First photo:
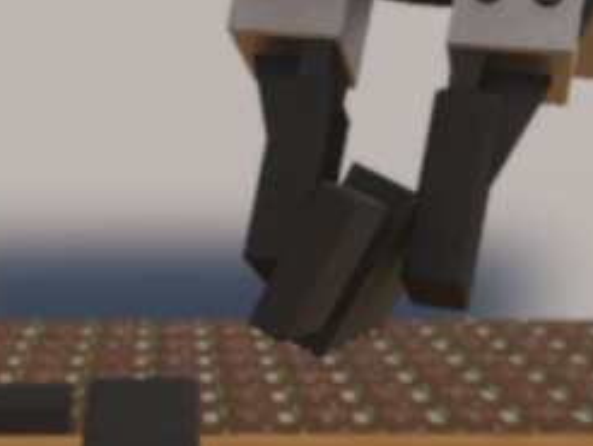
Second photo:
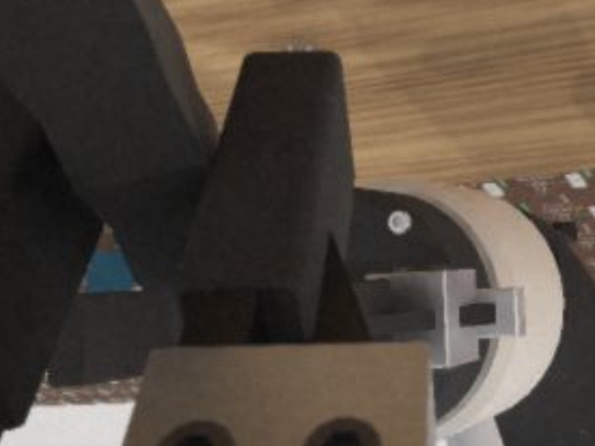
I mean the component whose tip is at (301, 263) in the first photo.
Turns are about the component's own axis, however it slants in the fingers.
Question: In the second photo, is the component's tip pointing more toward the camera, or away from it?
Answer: away
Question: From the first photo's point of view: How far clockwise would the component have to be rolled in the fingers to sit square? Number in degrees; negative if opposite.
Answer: -21
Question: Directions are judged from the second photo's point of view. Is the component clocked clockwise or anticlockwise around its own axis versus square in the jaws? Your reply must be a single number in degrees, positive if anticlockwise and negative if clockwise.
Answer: 21
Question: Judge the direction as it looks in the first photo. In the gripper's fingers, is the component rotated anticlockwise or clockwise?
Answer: clockwise
